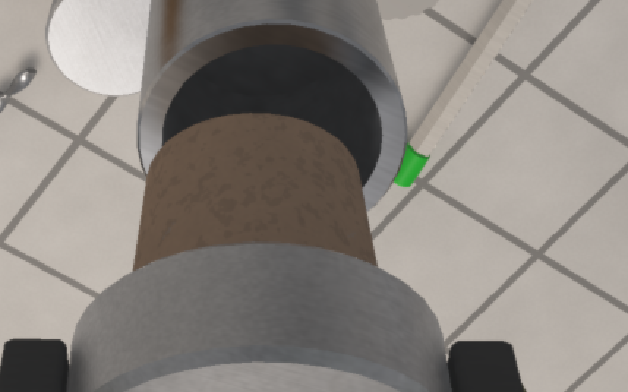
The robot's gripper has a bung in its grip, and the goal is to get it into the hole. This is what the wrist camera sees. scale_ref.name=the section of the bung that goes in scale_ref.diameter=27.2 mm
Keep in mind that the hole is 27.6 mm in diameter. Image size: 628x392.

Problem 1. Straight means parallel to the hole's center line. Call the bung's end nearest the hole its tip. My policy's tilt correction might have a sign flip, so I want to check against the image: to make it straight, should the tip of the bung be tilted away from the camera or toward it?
The tip should be tilted away from the camera.

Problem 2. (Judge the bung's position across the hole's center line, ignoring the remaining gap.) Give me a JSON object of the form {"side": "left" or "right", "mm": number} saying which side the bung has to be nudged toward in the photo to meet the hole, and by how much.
{"side": "right", "mm": 2.6}

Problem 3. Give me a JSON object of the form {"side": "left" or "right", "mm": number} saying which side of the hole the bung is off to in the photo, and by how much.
{"side": "left", "mm": 2.6}
